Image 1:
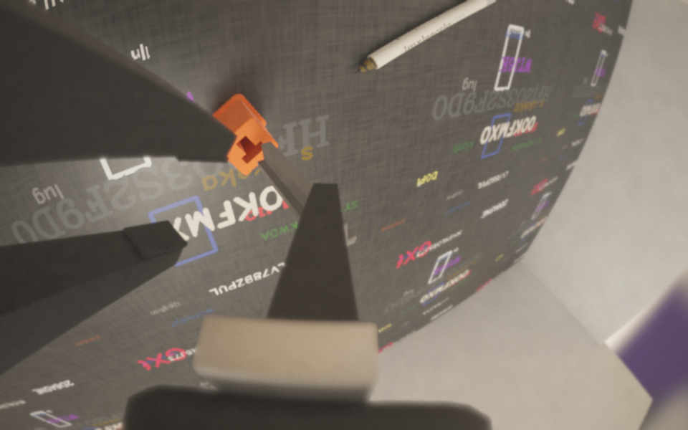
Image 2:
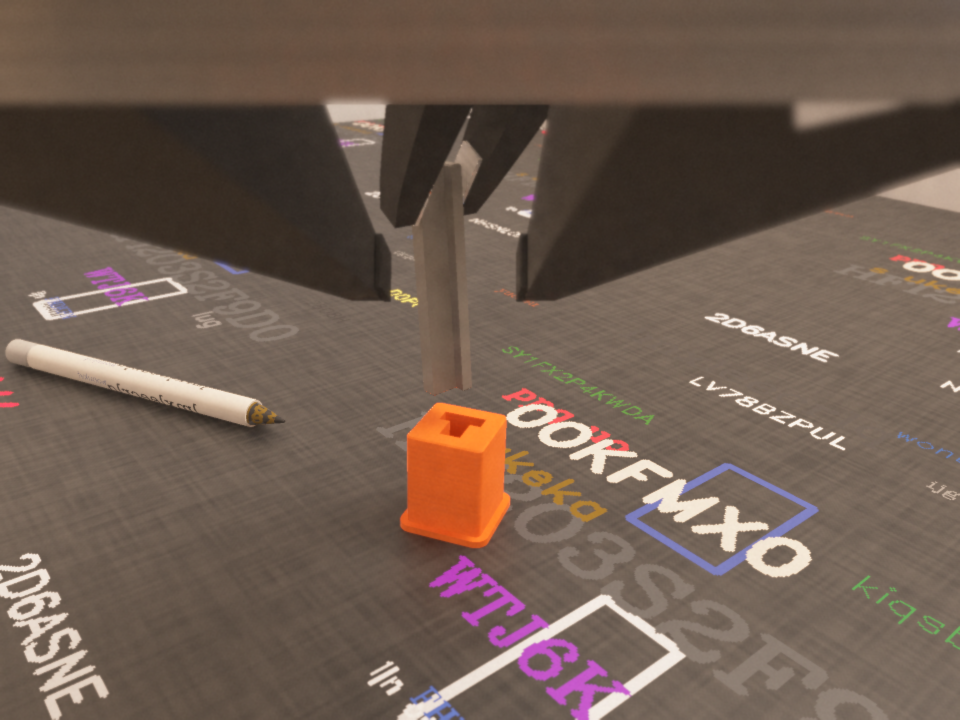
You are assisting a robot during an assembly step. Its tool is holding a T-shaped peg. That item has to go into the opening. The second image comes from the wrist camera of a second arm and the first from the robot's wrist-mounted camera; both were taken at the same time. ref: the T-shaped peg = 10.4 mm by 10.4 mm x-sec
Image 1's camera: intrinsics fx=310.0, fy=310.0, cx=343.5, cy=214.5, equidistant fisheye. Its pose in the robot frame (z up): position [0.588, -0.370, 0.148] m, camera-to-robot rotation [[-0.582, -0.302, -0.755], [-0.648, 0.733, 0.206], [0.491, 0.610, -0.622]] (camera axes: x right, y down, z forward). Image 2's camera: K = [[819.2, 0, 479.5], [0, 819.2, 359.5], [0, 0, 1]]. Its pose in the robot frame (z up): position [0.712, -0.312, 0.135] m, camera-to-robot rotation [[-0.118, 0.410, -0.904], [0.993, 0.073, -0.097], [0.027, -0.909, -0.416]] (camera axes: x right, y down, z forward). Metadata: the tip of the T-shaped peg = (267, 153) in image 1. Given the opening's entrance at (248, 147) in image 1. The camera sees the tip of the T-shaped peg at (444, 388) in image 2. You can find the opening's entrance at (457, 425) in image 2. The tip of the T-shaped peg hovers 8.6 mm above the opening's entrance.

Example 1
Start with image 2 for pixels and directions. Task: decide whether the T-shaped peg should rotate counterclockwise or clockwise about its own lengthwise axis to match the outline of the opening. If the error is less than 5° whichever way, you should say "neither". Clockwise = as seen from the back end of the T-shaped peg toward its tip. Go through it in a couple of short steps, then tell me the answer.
Across its tip, its midline runs from (428, 394) to (459, 382)
Matched to the opening, that would run from (436, 396) to (451, 380)
So it's rolled about 30° clockwise
=> counterclockwise
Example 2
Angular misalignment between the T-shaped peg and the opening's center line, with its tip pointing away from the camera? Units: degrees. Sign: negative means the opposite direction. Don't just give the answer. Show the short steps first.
If it were straight, the T-shaped peg would be seen about 63° from end-on
It's seen about 65° from end-on
Its back end leans 65 - 63 = 2° farther from the camera, so its tip points closer to the camera
=> -2
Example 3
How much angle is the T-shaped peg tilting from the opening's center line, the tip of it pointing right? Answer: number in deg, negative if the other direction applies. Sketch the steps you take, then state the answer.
Tip at (444, 388)
50 mm back along its center line: (432, 201)
If it were straight, that would be at (446, 202)
The difference has a component of 13.8 px left
At about 4.15 px/mm, that's 13.8 / 4.15 = 3.3 mm
Its back end leans asin(3.3 / 50) = 4° that way, so its tip points right
=> 4
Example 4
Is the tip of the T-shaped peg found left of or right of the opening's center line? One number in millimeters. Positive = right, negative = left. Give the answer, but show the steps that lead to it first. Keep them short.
Tip at (444, 388), opening at (457, 425)
Gap along the axis ≈ 8.6 mm
Pushed straight in, it lands at (444, 416)
Its miss has a component of 13.8 px left
Scale that way ≈ 3.74 px/mm
Offset = 13.8 / 3.74 = 3.7 mm
=> -3.7
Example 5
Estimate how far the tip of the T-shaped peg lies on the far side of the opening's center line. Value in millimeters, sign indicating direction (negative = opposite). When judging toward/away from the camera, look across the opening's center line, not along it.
4.7
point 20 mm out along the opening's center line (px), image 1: (261, 170)
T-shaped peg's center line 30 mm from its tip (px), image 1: (298, 188)
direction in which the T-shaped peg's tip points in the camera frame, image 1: [-0.55, -0.56, 0.62]
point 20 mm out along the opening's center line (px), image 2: (459, 356)
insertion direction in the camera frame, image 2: [-0.03, 0.91, 0.42]
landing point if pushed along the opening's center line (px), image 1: (261, 144)
